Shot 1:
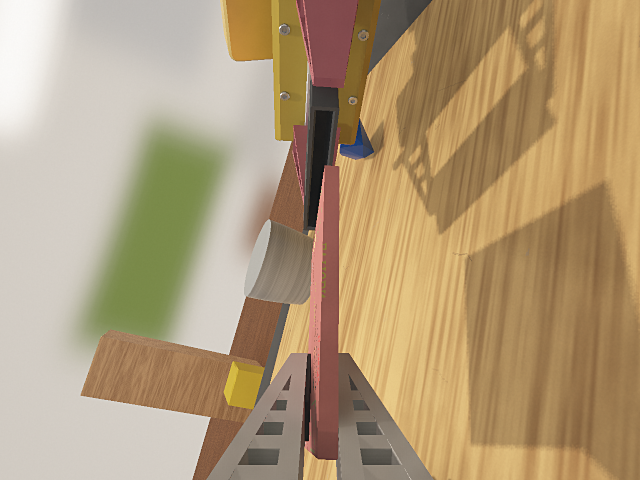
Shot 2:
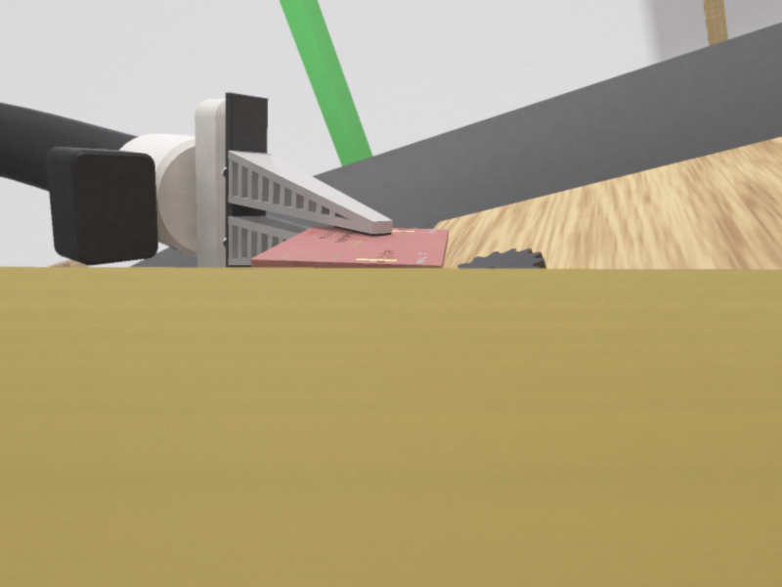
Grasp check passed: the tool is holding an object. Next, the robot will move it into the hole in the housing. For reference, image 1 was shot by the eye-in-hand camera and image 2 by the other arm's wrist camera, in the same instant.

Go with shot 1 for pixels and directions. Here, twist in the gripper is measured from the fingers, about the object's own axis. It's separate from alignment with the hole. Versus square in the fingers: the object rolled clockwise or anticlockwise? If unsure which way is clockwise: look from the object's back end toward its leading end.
clockwise
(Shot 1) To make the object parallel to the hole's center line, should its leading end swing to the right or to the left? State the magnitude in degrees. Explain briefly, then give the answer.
Leading end at [323, 218]
50 mm back along its center line: [318, 385]
If it were straight, that would be at [324, 376]
The difference has a component of 5.7 px to the left
At about 4.01 px/mm, that's 5.7 / 4.01 = 1.4 mm
Its back end leans asin(1.4 / 50) = 2° that way, so its leading end points to the right
=> left, 2°
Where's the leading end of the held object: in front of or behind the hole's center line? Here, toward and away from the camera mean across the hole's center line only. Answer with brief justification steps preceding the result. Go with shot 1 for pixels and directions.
Shot 1: leading end at [323, 218], hole at [318, 178]
Shot 2: leading end at [343, 268], hole at [373, 288]
Let g be the gap along the axis, d the offset away from shot 1's camera, and s the offset to the right in shot 1
s ≈ 1.5 mm
In shot 1 it looks 12.4 mm out along the axis: 0.68 g + 0.73 d - 0.01 s = 12.4
In shot 2 it looks -7.6 mm across the axis (right is positive): 0.97 d - 0.23 s = -7.6
Solving: g = 26.3 mm, d = -7.5 mm
=> in front
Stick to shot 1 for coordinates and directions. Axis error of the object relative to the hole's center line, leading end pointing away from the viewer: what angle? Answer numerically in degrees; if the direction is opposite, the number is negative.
-12
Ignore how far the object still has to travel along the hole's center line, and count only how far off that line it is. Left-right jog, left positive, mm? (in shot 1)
1.5 mm
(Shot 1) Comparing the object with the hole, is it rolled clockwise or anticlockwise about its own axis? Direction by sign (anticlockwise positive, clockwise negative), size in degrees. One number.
0
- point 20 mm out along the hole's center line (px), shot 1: [318, 219]
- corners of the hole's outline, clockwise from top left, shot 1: [316, 111], [333, 112], [320, 228], [307, 227]
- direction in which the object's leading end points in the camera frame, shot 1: [0.03, -0.90, 0.44]
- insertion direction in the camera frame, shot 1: [0.00, -0.79, 0.62]
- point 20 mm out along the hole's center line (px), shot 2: [370, 269]
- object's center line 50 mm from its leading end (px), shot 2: [373, 238]
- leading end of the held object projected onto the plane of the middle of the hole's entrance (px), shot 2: [342, 292]
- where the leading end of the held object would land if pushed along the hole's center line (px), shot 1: [322, 163]
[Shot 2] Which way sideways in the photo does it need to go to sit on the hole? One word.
right
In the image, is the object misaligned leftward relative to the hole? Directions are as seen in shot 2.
Yes
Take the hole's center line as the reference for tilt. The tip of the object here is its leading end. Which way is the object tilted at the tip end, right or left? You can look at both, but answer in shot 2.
Left
